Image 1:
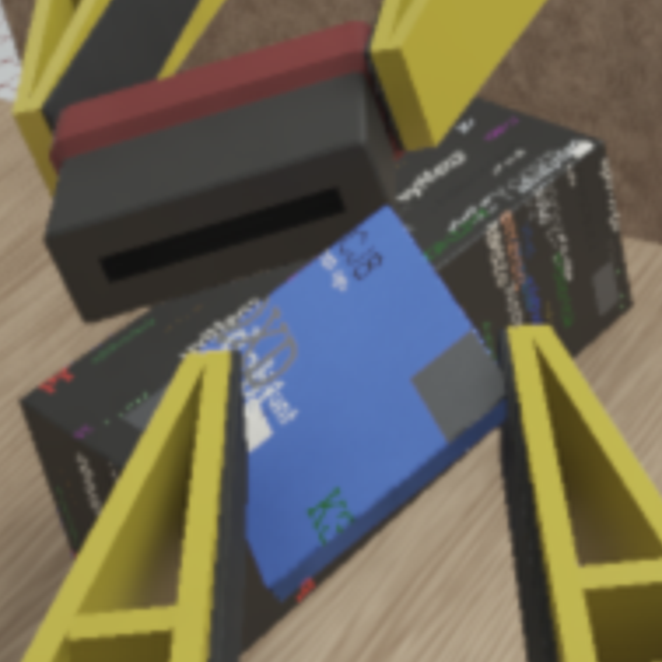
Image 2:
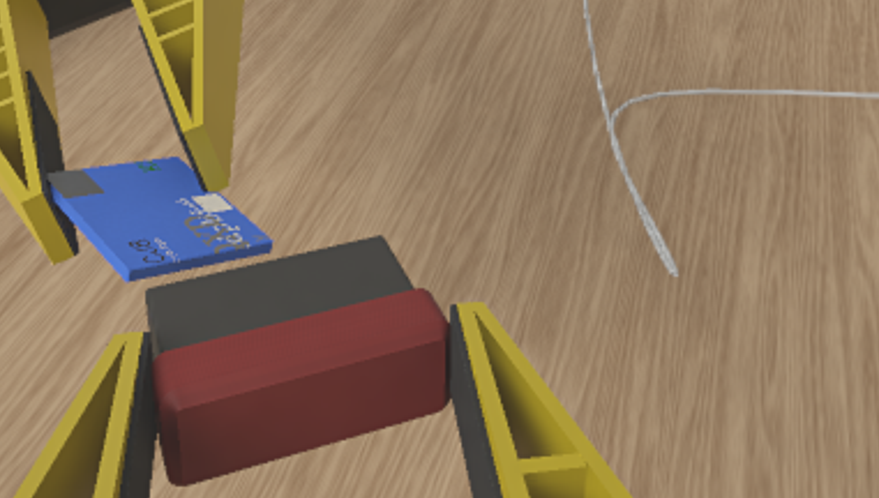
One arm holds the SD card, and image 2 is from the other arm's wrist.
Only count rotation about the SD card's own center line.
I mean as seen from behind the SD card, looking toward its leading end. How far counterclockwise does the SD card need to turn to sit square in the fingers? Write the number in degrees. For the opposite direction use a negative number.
-30
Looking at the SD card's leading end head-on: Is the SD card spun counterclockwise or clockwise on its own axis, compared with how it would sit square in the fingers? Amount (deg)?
clockwise, 30°
